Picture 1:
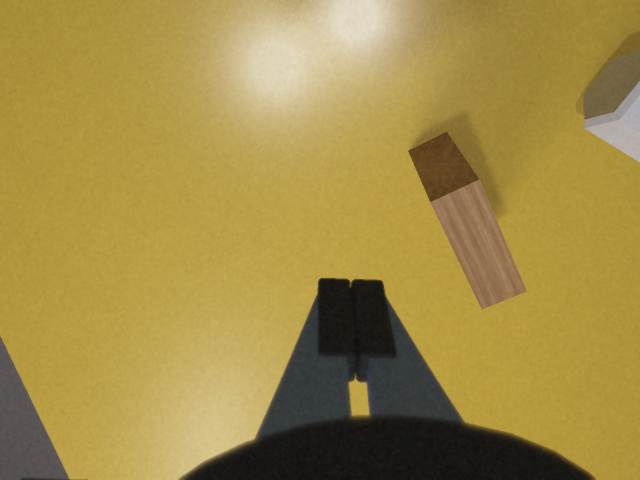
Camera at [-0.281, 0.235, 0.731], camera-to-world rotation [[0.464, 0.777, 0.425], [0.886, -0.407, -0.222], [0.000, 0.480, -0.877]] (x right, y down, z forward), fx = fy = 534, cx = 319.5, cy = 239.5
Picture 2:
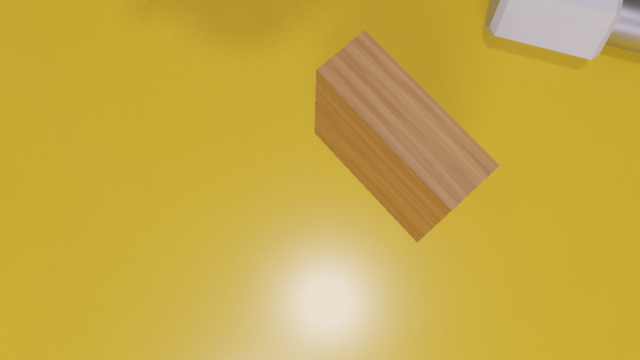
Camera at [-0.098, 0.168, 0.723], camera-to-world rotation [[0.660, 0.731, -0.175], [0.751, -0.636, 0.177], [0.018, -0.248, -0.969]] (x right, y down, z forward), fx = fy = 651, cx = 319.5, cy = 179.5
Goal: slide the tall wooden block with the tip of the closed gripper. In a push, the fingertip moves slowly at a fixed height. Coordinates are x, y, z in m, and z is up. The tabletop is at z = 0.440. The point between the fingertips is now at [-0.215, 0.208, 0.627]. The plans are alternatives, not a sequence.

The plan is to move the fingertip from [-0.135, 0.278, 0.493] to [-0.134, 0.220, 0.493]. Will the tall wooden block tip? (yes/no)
yes

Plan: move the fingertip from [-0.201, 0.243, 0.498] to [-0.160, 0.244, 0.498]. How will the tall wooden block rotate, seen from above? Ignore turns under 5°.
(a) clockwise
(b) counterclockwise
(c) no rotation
c
